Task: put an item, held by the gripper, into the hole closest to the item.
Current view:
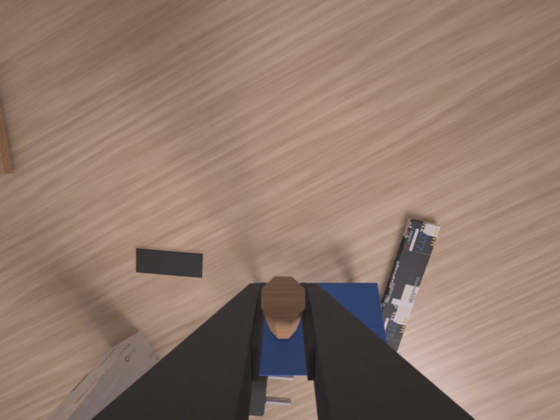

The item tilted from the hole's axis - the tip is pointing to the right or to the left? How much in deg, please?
0 degrees
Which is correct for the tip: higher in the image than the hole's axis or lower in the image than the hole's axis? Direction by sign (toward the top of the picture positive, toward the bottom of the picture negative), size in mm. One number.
0.0
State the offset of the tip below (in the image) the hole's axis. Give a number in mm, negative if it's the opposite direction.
0.0
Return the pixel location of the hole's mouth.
[282, 326]
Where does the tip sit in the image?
[283, 324]
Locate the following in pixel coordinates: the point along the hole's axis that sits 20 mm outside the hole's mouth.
[282, 321]
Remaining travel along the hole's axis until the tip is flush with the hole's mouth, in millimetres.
Can't tell exactly from nearly end-on: roughly 0 to 17 mm. A look from the side would settle it.
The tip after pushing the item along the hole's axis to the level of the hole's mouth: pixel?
[283, 326]
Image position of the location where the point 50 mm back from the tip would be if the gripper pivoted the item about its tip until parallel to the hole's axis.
[283, 308]
